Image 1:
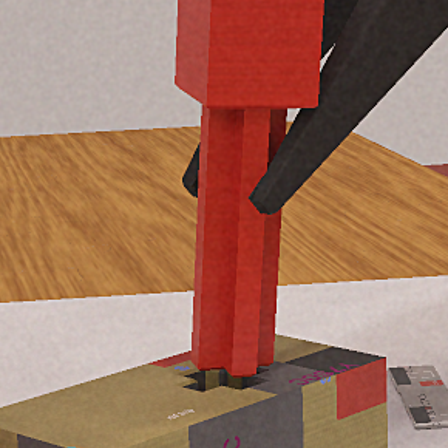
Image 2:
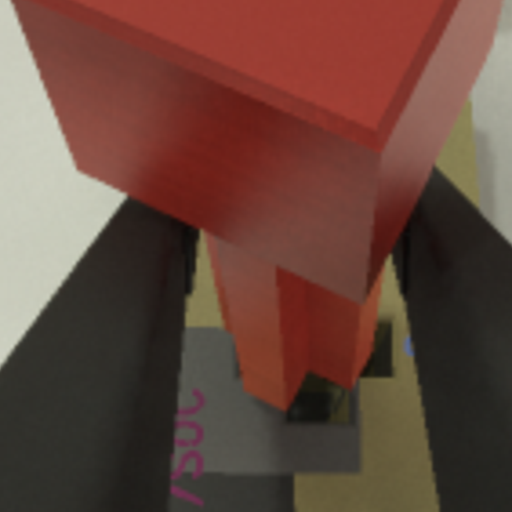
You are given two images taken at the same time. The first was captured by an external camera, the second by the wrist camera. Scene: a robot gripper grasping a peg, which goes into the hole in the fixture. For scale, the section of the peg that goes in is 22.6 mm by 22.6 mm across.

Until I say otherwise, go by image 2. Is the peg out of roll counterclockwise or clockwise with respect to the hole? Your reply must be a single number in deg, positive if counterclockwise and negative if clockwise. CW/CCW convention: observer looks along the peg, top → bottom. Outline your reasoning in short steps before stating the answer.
Across its bottom, its midline runs from (241,315) to (355,369)
Matched to the hole, that would run from (234,343) to (361,341)
So it's rolled about 27° clockwise
Answer: -27

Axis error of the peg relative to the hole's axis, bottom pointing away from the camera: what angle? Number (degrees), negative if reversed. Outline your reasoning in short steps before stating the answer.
If it were straight, the peg would be seen about 19° from end-on
It's seen about 17° from end-on
Its top leans 19 - 17 = 2° towards the camera, so its bottom points away from the camera
Answer: 2

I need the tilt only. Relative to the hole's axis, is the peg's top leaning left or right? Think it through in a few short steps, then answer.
Bottom at (297,342)
50 mm back along its center line: (293,222)
If it were straight, that would be at (333,217)
The difference has a component of 36.8 px left
At about 8.11 px/mm, that's 36.8 / 8.11 = 4.5 mm
Its top leans asin(4.5 / 50) = 5° that way, so its bottom points right
Answer: left

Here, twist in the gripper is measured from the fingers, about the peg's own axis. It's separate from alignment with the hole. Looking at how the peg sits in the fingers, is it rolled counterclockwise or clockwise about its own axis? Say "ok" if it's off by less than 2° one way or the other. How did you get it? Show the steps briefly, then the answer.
Across its bottom, its midline runs from (241,315) to (355,369)
Square in the fingers, that would run from (234,343) to (361,341)
So it's rolled about 27° clockwise
Answer: clockwise

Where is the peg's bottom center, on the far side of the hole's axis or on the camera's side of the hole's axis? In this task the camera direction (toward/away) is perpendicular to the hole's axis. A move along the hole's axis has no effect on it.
camera's side
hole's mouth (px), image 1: (222,377)
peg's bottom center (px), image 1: (232,365)
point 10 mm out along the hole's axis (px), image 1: (221,344)
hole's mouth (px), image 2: (317,346)
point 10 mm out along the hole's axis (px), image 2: (323,327)
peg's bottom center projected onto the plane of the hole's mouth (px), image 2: (295,349)
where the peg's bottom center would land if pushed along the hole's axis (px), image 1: (232,378)

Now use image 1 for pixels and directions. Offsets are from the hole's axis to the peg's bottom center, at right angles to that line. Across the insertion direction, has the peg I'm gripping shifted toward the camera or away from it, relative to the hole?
It has shifted toward the camera.

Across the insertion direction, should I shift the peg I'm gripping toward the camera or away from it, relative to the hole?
I should shift it away from the camera.
